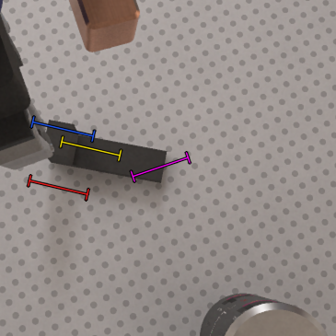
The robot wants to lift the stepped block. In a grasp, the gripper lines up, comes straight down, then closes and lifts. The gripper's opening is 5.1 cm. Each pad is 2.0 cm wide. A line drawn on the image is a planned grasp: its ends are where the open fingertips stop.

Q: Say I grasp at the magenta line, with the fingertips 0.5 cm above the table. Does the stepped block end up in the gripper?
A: No
